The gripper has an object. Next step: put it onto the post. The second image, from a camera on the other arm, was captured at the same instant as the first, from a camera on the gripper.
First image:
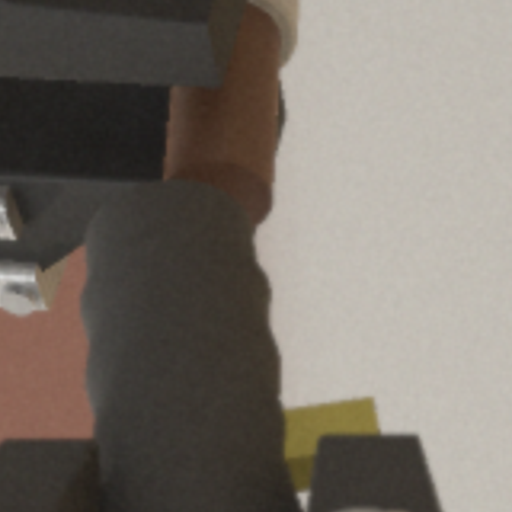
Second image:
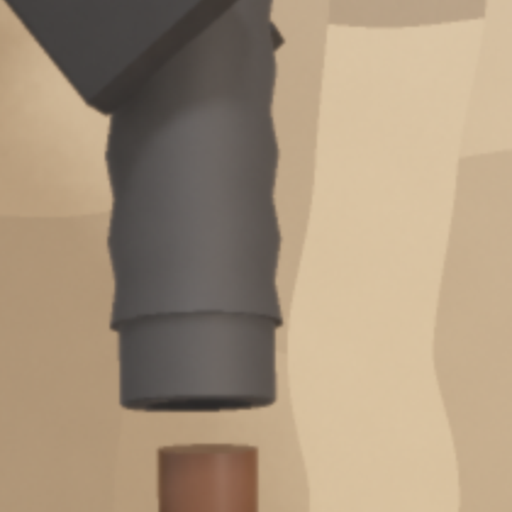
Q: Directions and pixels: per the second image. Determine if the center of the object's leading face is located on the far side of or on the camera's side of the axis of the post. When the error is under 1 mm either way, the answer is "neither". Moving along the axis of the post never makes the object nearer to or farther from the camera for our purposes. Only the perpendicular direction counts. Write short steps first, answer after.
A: The second image: leading end at (198, 405), post at (207, 448)
The first image: leading end at (168, 238), post at (217, 199)
Let g be the gap along the axis, d the offset away from the second image's camera, and s the offset to the right in the second image
s ≈ -1.0 mm
In the second image it looks 4.9 mm out along the axis: 1.0 g + 0.1 d = 4.9
In the first image it looks -4.8 mm across the axis (right is positive): 0.95 d + 0.32 s = -4.8
Solving: g = 5.4 mm, d = -4.7 mm
Answer: camera's side

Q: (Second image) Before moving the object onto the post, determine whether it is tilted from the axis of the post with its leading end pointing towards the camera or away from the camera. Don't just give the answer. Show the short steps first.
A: If it were straight, the object would be seen about 86° from end-on
It's seen about 95° from end-on
Its rear end leans 95 - 86 = 9° away from the camera, so its leading end points towards the camera
Answer: towards
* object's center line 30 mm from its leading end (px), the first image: (193, 467)
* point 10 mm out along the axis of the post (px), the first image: (212, 272)
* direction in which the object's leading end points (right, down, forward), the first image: [-0.10, -0.81, 0.58]
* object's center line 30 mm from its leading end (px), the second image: (191, 139)
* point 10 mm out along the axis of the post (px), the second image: (206, 362)
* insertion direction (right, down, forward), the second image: [0.01, 0.98, 0.17]
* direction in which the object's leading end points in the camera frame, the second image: [0.03, 1.00, 0.02]
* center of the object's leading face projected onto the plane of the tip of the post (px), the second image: (199, 452)
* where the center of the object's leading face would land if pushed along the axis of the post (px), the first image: (172, 199)

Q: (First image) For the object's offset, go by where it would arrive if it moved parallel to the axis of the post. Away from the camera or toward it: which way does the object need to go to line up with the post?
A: toward

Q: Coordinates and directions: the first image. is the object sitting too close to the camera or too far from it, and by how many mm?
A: too far from the camera, 0.7 mm

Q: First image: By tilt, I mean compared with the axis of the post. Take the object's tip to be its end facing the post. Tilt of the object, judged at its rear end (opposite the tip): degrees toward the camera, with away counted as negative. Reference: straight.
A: 4°

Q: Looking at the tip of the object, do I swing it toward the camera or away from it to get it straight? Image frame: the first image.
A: Toward
